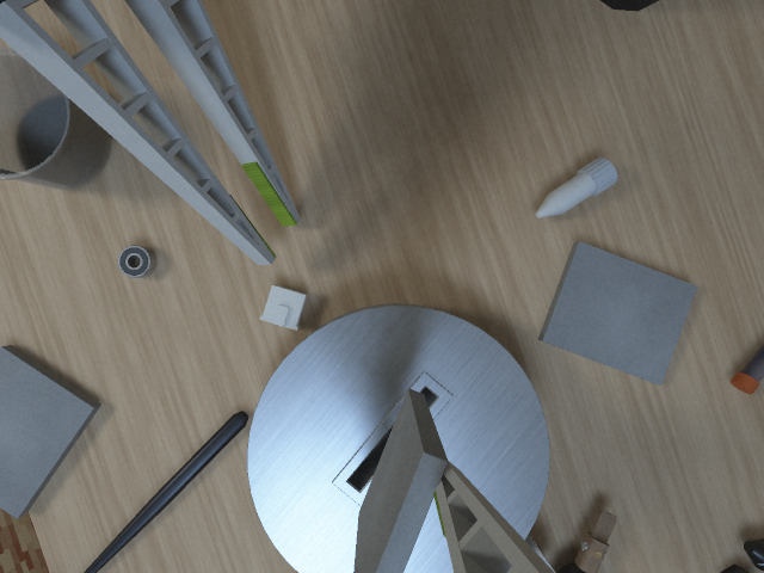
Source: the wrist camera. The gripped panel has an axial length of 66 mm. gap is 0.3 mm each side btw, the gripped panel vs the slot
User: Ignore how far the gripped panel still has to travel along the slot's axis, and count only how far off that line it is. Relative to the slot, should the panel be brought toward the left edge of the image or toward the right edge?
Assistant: It should be brought toward the right edge.
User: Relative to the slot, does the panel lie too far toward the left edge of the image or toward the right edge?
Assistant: It lies too far toward the left edge.
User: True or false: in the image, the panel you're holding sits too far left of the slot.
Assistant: True
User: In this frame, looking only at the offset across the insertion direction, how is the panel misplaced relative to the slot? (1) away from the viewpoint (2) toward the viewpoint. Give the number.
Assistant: 2
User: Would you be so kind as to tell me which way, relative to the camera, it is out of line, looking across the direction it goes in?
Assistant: Toward the camera
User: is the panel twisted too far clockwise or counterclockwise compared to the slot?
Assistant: counterclockwise
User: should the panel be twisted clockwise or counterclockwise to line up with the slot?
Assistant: clockwise
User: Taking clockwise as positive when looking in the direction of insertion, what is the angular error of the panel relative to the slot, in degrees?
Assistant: -19°
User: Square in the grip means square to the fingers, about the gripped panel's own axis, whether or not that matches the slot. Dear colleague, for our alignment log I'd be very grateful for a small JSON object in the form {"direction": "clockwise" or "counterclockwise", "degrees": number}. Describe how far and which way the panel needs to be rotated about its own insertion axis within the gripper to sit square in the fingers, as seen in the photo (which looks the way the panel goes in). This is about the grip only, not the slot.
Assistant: {"direction": "clockwise", "degrees": 19}
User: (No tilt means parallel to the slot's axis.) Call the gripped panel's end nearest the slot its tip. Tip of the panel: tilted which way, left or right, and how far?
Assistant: 2° to the right
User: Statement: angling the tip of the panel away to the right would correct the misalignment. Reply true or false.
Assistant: false
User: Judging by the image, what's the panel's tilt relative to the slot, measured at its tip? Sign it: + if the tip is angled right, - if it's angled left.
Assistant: 2°
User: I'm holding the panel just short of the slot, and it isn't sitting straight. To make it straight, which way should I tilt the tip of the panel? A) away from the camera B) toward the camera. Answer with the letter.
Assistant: A
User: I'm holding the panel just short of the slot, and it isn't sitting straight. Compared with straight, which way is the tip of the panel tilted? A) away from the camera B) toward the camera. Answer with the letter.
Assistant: B
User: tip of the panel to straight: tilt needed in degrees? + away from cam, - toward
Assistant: +2°
